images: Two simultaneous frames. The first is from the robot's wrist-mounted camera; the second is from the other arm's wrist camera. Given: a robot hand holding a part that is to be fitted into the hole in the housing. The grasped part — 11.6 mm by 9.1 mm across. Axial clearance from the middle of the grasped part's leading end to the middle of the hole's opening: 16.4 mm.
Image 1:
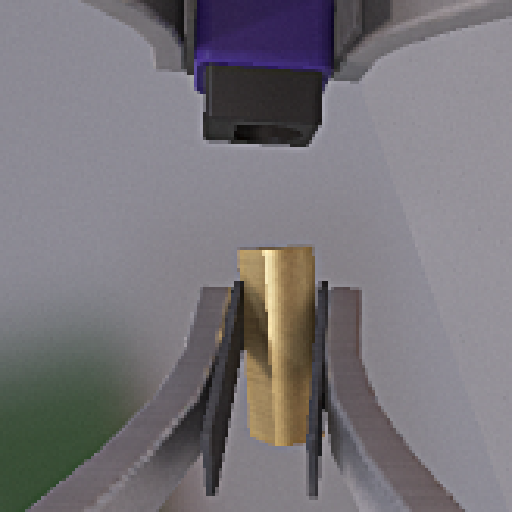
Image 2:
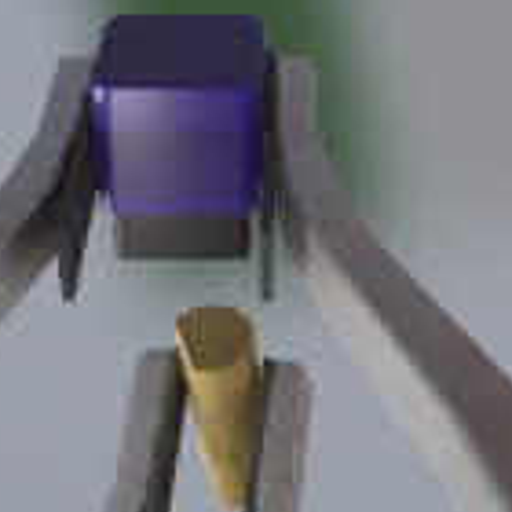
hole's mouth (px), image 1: (260, 133)
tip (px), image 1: (272, 247)
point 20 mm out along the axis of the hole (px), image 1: (256, 273)
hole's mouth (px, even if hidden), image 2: (187, 223)
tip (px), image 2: (208, 337)
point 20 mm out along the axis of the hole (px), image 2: (193, 353)
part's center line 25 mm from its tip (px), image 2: (231, 464)
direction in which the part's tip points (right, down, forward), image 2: [-0.09, -0.81, -0.58]
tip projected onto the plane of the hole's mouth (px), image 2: (204, 229)
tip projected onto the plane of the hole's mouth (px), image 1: (275, 132)
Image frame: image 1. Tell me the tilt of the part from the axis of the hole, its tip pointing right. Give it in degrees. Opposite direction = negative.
-5
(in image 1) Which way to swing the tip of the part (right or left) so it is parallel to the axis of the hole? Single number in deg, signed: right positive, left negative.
5
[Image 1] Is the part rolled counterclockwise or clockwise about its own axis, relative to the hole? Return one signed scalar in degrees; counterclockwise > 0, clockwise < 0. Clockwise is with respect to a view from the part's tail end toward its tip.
-19
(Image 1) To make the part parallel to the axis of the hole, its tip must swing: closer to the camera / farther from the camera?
farther
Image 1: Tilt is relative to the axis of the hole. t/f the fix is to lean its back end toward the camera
true
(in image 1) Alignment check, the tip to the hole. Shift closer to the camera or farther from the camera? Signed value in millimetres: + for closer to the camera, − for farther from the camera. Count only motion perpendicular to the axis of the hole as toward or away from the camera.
-1.2
